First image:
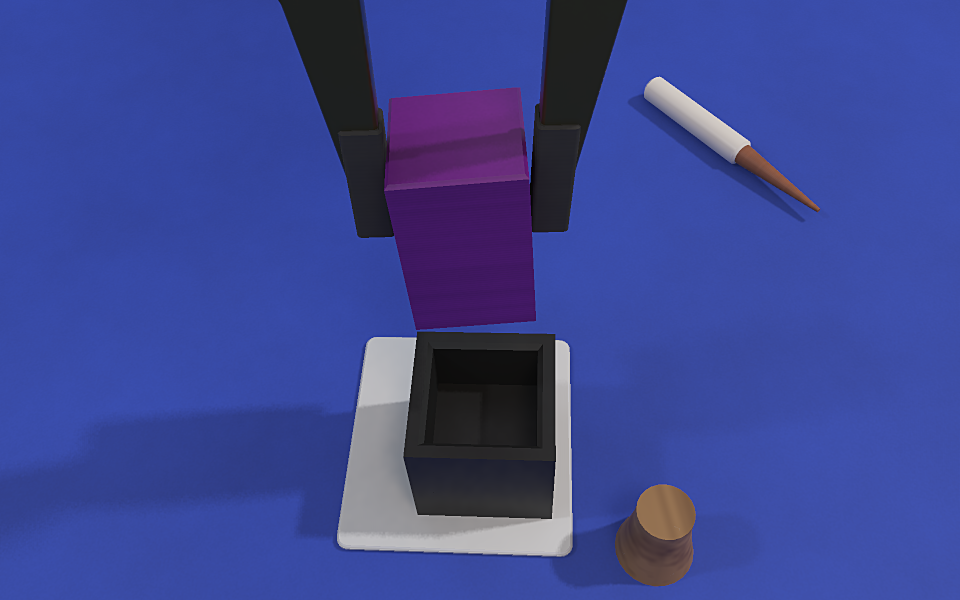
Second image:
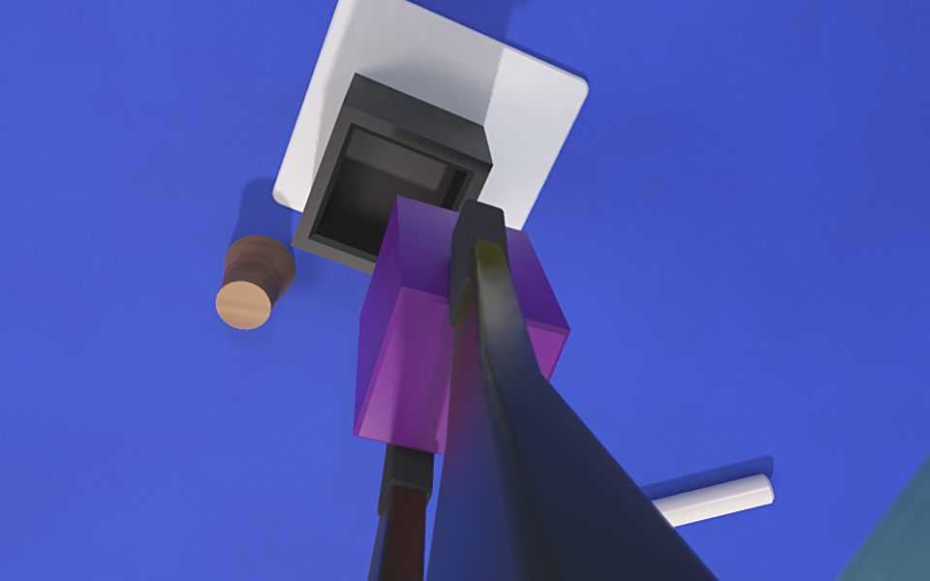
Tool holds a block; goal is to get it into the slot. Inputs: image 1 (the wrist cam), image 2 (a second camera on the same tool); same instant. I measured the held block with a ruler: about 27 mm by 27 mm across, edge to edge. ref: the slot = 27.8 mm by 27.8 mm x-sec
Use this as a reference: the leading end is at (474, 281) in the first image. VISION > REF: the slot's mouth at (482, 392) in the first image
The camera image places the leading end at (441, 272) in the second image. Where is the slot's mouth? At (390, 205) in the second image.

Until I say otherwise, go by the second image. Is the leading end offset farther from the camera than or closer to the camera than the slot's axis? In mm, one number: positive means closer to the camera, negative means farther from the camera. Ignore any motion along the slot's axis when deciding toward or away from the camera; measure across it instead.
-2.8

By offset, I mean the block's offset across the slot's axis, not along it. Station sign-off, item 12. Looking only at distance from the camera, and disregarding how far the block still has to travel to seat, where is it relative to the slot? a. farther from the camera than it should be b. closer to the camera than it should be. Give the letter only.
a

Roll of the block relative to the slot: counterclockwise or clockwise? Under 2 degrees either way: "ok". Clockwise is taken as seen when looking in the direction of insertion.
Counterclockwise

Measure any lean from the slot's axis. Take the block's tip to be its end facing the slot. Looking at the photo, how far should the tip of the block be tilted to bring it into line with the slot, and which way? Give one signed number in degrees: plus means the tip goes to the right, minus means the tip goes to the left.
3°
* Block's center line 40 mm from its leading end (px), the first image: (457, 152)
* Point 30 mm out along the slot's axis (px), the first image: (477, 325)
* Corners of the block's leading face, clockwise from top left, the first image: (421, 245), (525, 237), (532, 320), (419, 329)
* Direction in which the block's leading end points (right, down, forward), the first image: [0.08, 0.62, 0.78]
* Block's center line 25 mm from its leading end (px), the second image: (450, 328)
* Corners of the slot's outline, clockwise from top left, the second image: (354, 129), (467, 175), (422, 275), (314, 235)
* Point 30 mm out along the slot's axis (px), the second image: (384, 256)
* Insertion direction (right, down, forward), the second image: [-0.04, -0.44, 0.90]
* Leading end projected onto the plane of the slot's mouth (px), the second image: (439, 219)
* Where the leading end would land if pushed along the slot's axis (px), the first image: (479, 352)

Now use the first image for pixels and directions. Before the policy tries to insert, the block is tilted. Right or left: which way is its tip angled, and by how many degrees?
Right, 2 degrees

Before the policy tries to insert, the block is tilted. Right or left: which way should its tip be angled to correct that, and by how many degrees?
Left, 2 degrees

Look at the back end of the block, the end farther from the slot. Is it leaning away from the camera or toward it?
Away

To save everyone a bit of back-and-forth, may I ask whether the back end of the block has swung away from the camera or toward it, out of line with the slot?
Away
